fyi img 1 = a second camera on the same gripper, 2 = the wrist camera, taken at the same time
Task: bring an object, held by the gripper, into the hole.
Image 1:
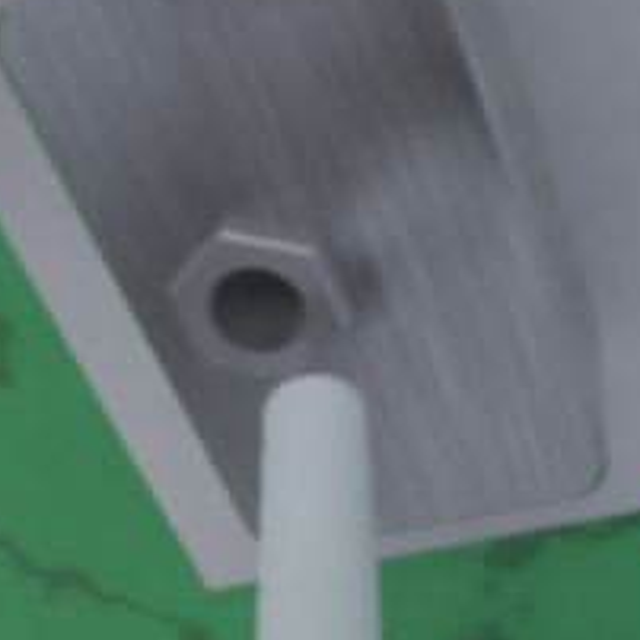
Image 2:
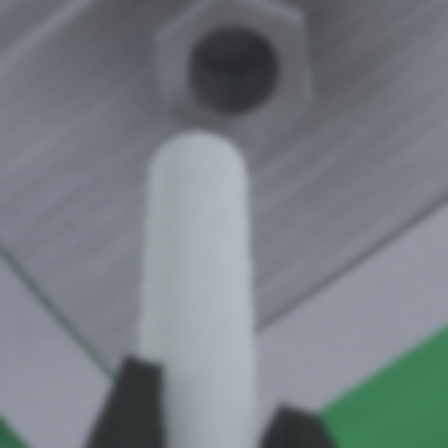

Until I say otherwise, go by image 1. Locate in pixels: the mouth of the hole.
x=256, y=310
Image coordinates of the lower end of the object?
x=315, y=416
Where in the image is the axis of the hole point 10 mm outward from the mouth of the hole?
x=240, y=353
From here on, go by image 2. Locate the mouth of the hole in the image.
x=233, y=71
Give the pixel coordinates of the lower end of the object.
x=197, y=175
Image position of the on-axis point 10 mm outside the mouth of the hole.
x=235, y=93
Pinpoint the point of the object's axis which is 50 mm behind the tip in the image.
x=196, y=420
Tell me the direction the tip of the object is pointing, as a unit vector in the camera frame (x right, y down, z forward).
[0.00, -0.51, 0.86]
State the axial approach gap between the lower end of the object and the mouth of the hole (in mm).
10.9 mm
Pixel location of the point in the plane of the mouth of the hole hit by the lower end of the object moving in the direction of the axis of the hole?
x=197, y=147
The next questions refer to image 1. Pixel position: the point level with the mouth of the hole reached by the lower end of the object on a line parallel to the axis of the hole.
x=328, y=366
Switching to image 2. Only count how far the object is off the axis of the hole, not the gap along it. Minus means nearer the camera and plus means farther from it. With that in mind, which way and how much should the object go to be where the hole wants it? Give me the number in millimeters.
-10.6 mm
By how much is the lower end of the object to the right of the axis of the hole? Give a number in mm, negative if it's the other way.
-5.1
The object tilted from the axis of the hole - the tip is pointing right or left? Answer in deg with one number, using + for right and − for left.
0
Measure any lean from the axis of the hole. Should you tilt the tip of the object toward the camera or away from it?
away
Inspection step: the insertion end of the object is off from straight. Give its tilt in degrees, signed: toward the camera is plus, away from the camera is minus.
10°
